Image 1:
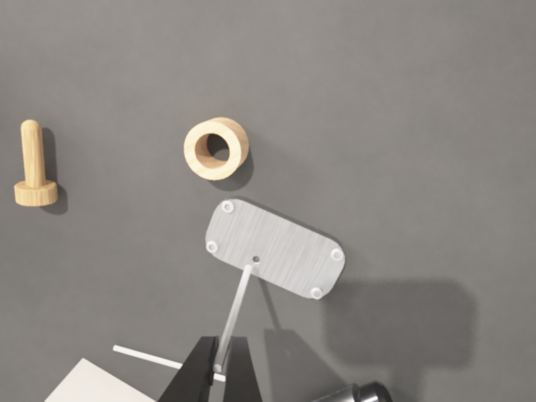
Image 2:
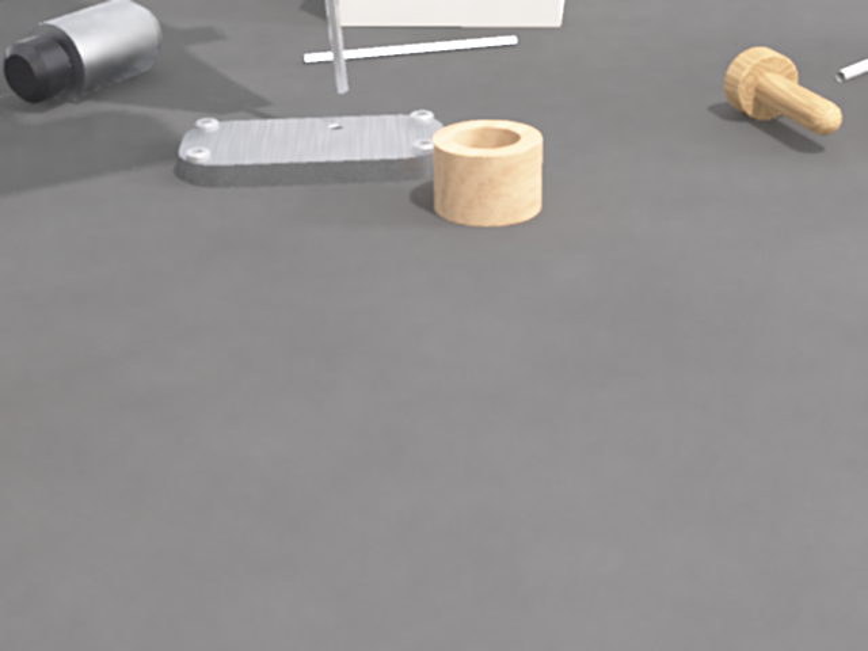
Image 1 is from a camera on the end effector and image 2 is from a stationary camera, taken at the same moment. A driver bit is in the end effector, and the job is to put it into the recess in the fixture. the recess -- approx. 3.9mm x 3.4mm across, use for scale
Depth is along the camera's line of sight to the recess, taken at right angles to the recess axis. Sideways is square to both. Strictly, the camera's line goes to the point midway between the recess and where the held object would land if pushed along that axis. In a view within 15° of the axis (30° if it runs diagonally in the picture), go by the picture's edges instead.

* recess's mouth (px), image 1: (256, 259)
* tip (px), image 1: (248, 267)
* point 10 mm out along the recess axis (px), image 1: (252, 269)
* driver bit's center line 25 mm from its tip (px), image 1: (240, 294)
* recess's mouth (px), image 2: (336, 126)
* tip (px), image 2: (342, 91)
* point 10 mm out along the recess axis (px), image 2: (334, 90)
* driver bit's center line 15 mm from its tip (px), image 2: (335, 35)
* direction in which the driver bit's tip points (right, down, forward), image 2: [0.08, 0.88, 0.47]
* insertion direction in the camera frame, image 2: [0.02, 0.90, 0.44]
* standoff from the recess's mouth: 10 mm
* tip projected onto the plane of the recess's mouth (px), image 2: (343, 126)
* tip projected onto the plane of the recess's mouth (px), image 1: (252, 258)
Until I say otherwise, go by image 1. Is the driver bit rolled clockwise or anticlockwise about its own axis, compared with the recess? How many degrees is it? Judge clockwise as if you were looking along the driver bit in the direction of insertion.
Hard to tell from this view: probably between 4 degrees anticlockwise and 45 degrees anticlockwise. I'd look again from closer, or from another side.
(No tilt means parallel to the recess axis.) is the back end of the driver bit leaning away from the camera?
no
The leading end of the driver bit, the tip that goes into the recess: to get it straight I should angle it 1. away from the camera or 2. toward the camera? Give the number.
2
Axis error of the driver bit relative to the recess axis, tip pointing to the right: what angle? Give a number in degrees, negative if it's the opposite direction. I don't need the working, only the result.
-3
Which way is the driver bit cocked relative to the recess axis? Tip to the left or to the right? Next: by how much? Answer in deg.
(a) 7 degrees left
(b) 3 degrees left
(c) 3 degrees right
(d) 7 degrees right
b
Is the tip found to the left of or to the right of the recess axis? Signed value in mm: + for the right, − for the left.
-2
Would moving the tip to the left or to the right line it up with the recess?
right
